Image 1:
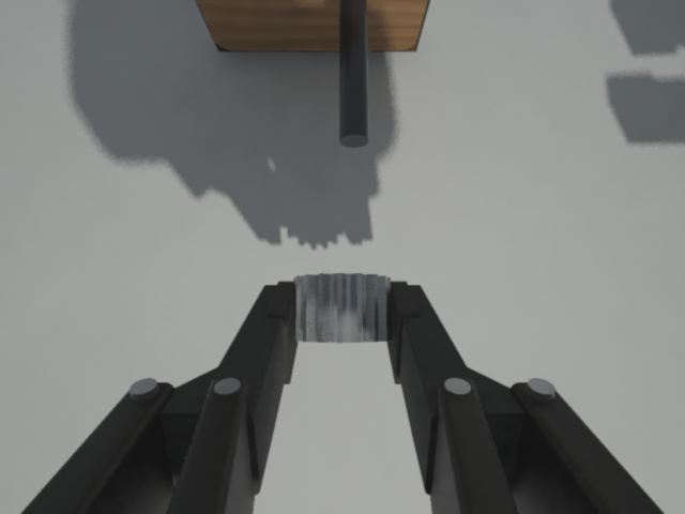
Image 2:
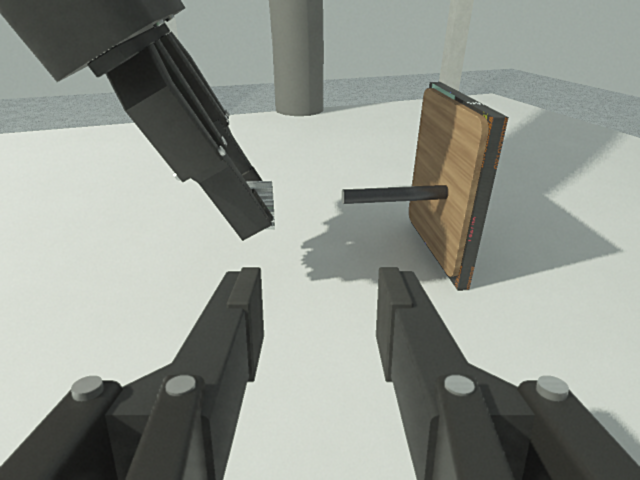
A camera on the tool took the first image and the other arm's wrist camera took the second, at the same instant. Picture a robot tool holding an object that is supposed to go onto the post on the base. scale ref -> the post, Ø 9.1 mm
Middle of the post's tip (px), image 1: (354, 141)
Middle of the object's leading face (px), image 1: (342, 278)
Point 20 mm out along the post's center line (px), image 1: (354, 204)
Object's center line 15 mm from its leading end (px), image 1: (342, 327)
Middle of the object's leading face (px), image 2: (273, 205)
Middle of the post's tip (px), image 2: (342, 196)
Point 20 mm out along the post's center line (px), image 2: (309, 198)
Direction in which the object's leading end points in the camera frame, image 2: [0.99, -0.06, 0.13]
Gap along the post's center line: 42 mm
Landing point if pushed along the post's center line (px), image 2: (341, 201)
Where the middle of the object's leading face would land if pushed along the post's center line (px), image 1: (342, 148)

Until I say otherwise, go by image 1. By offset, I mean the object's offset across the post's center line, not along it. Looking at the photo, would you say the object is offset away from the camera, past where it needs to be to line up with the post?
Yes

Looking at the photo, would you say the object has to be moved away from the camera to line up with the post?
No

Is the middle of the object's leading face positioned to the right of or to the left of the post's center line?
Left

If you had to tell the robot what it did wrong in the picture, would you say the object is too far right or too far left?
I'd say it's too far left.

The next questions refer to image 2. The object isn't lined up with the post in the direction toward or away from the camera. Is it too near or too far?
Too far

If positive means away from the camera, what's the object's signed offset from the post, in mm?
+6 mm

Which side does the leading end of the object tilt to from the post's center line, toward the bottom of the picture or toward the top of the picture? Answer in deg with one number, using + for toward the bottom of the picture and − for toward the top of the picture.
0

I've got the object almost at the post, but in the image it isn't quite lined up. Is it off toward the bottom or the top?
bottom

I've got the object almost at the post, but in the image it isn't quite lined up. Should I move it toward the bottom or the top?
top
